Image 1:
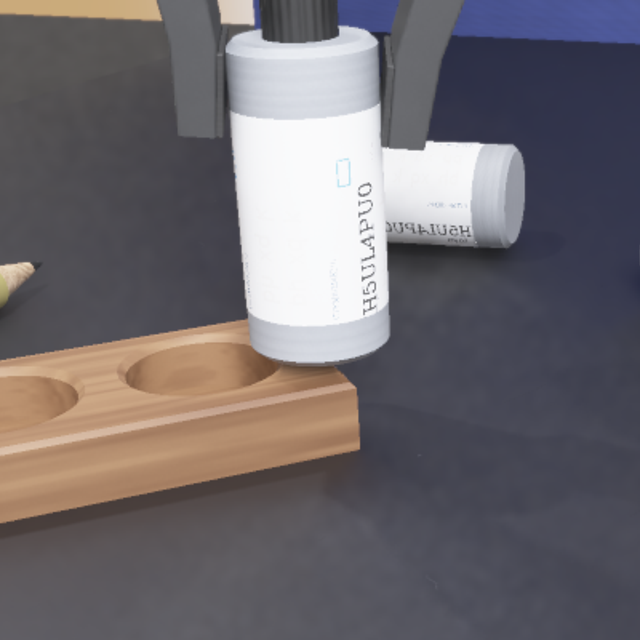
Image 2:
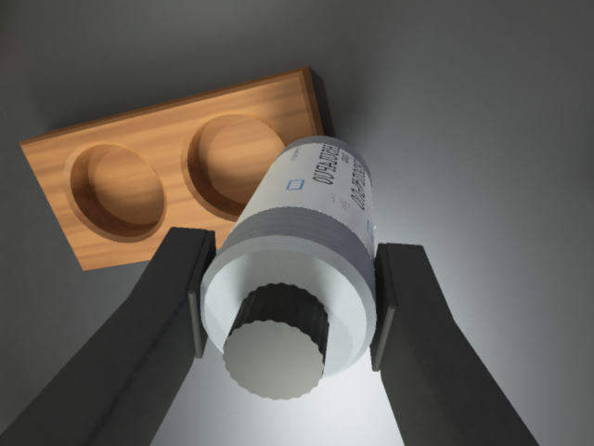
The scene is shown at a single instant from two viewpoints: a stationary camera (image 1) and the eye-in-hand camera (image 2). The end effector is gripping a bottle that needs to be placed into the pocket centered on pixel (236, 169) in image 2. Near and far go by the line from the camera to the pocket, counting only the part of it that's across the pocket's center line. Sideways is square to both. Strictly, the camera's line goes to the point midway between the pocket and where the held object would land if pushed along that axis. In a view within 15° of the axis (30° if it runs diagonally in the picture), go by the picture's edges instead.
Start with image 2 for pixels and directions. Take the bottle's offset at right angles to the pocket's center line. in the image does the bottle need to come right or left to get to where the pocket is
left

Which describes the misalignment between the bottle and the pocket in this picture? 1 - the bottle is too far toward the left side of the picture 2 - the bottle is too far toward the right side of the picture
2
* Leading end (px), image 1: (320, 342)
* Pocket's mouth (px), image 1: (201, 363)
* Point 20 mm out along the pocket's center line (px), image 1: (193, 294)
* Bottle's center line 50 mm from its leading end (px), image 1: (308, 162)
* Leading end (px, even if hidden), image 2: (320, 184)
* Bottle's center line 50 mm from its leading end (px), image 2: (302, 249)
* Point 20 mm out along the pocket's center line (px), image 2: (221, 187)
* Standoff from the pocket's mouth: 4.2 mm
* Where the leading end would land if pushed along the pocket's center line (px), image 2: (321, 181)
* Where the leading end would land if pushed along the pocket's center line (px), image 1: (321, 357)
